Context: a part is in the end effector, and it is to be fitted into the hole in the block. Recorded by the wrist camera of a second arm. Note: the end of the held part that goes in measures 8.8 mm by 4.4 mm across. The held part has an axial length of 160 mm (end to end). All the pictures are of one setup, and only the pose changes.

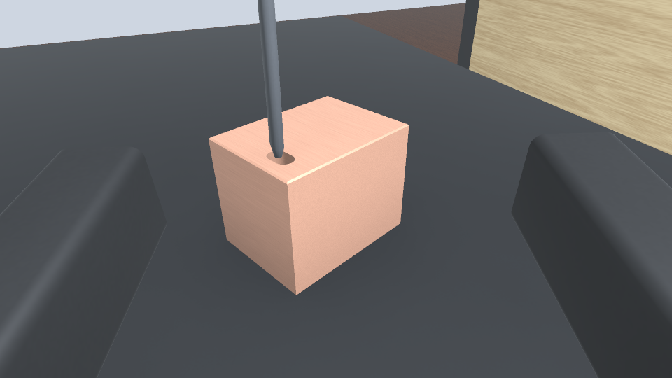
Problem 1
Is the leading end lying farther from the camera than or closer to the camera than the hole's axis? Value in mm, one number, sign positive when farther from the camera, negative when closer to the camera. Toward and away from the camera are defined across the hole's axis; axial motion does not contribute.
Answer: 2
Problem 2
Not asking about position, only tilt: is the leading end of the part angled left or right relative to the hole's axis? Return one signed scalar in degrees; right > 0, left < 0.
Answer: -1
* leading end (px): x=277, y=154
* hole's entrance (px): x=280, y=157
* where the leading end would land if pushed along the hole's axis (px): x=277, y=155
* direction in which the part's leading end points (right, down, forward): [0.00, 0.85, 0.53]
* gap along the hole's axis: 0 mm

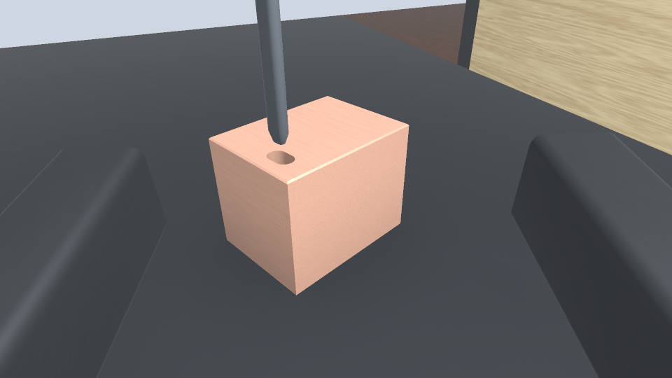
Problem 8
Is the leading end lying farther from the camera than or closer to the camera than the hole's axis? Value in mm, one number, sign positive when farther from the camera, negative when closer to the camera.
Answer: 0
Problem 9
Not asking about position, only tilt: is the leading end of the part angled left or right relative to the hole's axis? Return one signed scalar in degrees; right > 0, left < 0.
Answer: 0
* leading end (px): x=279, y=141
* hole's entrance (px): x=280, y=157
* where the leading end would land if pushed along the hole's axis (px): x=280, y=157
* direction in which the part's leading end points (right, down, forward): [0.01, 0.84, 0.53]
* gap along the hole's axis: 6 mm

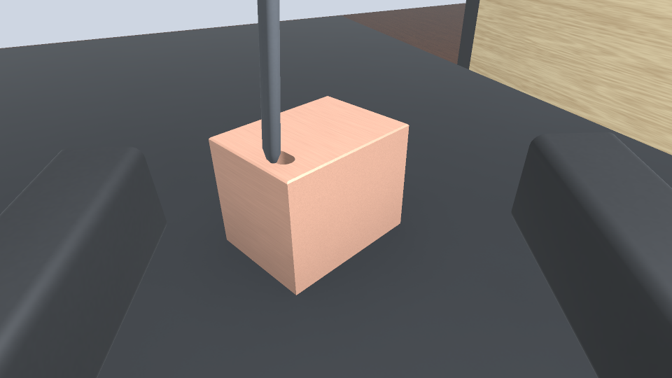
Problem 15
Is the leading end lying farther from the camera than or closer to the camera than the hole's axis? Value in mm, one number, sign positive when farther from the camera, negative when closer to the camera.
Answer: -2
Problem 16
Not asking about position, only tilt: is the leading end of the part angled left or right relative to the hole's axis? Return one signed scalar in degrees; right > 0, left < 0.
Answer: -4
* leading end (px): x=271, y=159
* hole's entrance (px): x=280, y=157
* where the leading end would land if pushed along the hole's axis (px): x=271, y=160
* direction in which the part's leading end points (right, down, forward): [-0.06, 0.83, 0.55]
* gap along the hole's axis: 0 mm

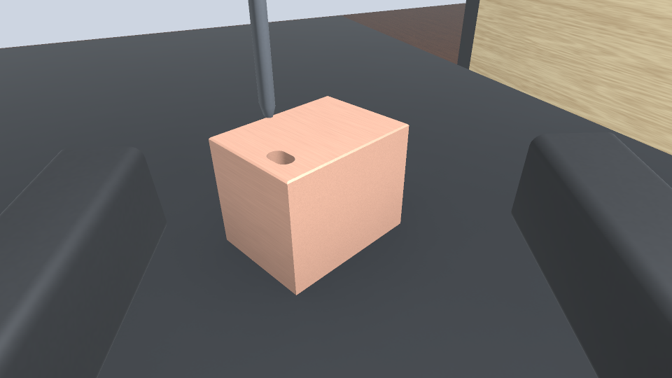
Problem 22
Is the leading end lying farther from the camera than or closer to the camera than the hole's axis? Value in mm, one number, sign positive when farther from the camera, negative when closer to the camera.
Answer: 4
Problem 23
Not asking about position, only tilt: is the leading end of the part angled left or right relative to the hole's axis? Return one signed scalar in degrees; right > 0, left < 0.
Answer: 0
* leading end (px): x=268, y=115
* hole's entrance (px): x=280, y=157
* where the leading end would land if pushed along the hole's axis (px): x=271, y=153
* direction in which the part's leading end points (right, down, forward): [0.01, 0.86, 0.51]
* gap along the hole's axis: 15 mm

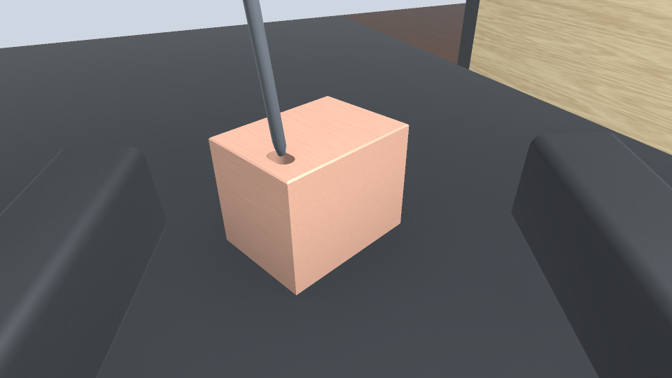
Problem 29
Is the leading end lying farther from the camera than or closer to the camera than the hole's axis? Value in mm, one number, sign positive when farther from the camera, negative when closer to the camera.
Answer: 3
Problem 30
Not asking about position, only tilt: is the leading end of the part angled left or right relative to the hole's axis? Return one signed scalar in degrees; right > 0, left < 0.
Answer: 5
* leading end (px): x=280, y=152
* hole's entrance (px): x=280, y=157
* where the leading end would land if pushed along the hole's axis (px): x=281, y=154
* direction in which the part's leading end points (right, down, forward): [0.09, 0.80, 0.59]
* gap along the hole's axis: 1 mm

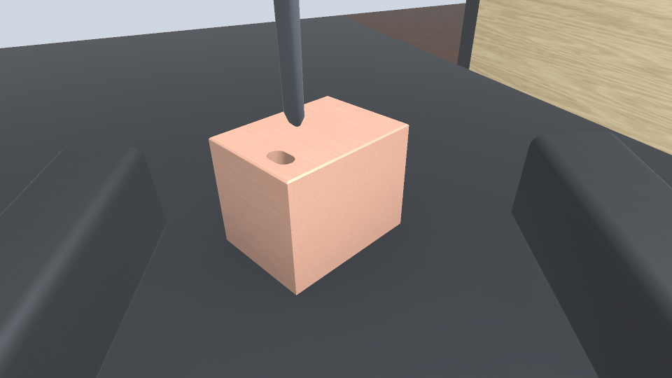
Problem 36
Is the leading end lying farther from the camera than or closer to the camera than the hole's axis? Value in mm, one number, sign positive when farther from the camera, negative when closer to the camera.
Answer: 4
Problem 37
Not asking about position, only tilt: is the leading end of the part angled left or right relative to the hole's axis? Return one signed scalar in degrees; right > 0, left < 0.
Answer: 1
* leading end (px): x=294, y=122
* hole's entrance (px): x=280, y=157
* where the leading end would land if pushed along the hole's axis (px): x=296, y=150
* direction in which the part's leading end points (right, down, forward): [-0.02, 0.68, 0.73]
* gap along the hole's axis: 11 mm

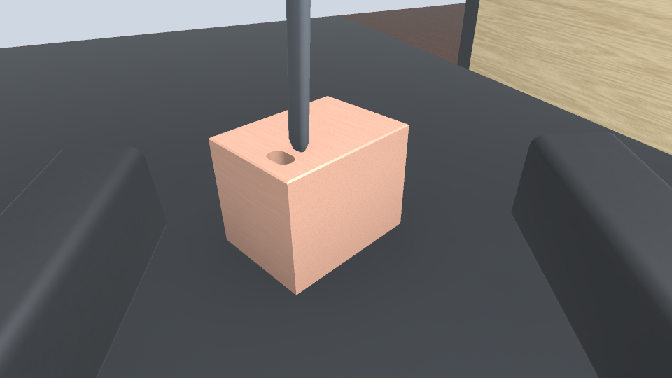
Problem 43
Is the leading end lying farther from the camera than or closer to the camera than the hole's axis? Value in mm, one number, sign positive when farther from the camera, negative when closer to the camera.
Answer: 5
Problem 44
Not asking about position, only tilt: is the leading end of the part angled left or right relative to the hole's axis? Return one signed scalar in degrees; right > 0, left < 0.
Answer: -3
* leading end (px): x=298, y=149
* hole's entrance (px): x=280, y=157
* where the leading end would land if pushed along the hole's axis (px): x=299, y=149
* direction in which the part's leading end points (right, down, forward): [-0.04, 0.84, 0.54]
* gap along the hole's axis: 0 mm

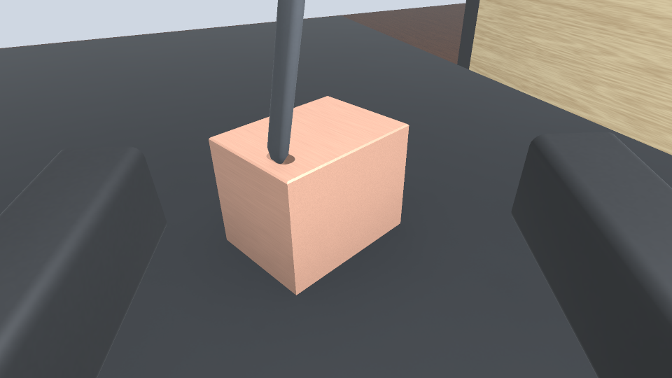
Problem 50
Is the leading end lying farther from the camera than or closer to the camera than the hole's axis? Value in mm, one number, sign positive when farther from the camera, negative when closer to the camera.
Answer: -4
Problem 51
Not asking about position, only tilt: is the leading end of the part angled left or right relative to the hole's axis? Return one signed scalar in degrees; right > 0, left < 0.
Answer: -9
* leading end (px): x=276, y=159
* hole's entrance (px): x=280, y=157
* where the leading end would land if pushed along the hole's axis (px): x=277, y=163
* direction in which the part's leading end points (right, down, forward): [-0.16, 0.78, 0.60]
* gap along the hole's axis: 1 mm
